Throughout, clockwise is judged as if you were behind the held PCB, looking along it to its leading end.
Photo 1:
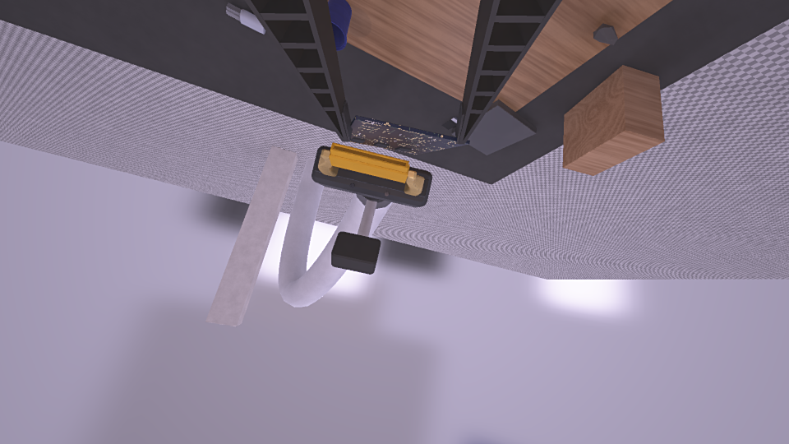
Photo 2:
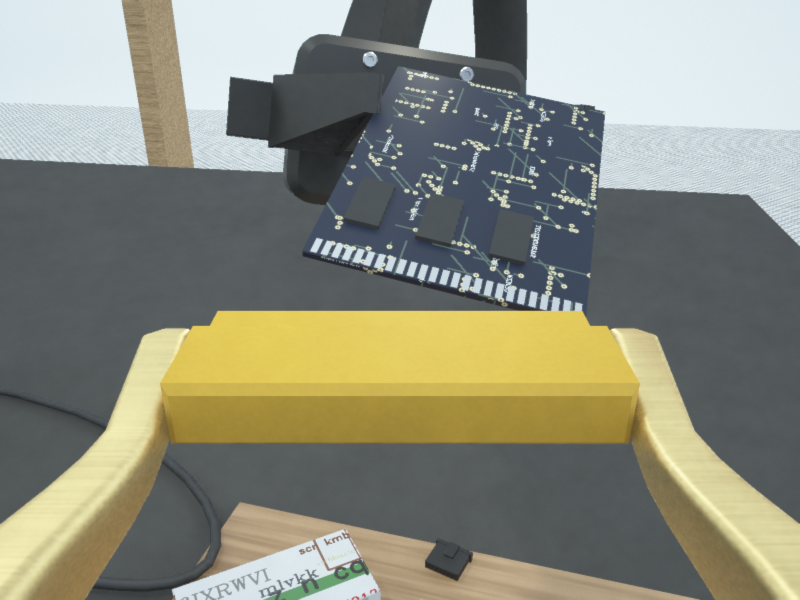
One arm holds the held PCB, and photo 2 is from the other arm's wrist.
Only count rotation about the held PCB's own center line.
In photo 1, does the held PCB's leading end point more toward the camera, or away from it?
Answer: away
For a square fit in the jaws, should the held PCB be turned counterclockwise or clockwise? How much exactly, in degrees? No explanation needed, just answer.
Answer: counterclockwise, 7 degrees
